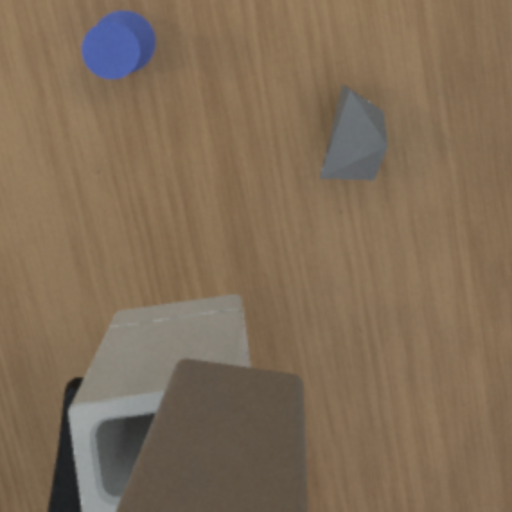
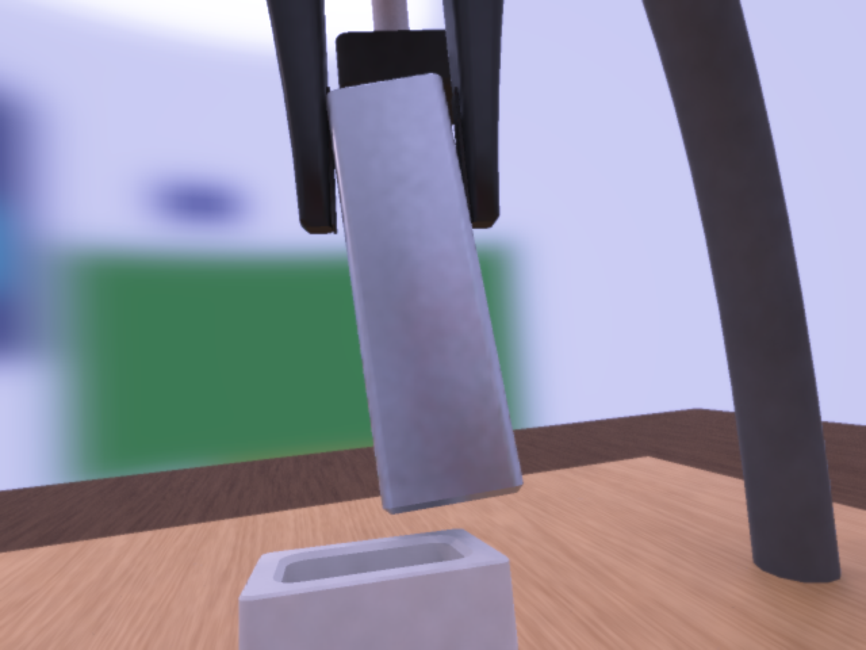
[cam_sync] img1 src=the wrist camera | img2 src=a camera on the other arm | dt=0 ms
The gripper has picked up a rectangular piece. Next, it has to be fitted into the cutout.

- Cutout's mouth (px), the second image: (373, 555)
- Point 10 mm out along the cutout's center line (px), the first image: (157, 486)
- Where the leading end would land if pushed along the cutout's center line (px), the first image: (236, 387)
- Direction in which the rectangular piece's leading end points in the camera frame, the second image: [0.17, 0.96, -0.22]
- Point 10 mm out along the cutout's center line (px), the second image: (370, 486)
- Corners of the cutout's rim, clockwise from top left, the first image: (92, 424), (223, 405), (234, 482), (103, 502)

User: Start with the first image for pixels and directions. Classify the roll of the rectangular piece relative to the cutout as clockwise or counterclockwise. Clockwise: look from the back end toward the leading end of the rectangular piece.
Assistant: Clockwise

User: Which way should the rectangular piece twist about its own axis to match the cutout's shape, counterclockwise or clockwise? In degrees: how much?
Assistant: Counterclockwise, 14°

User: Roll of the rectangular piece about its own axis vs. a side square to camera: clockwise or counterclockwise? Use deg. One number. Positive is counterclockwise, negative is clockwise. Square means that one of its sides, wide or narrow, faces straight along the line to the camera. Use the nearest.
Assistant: 3

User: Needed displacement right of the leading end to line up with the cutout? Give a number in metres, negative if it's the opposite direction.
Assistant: -0.0131
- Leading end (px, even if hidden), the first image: (236, 400)

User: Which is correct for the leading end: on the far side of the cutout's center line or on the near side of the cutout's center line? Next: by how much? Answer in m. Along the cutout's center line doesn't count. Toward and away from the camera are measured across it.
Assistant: Near side, 0.0146 m

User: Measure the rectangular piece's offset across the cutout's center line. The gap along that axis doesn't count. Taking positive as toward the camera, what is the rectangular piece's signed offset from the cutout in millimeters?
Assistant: +14.6 mm
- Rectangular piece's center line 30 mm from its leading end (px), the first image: (218, 502)
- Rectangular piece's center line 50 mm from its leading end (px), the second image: (410, 246)
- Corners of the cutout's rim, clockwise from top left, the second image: (286, 555), (445, 534), (471, 555), (278, 583)

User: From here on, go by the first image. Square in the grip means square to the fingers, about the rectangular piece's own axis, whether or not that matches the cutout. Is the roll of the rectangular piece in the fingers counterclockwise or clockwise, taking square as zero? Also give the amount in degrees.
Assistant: Clockwise, 8°
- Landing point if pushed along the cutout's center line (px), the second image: (456, 529)
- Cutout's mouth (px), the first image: (163, 453)
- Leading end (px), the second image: (453, 499)

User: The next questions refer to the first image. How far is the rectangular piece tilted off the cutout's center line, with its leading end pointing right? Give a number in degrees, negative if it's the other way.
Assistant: 5

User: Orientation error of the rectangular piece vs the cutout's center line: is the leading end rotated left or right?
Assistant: Right
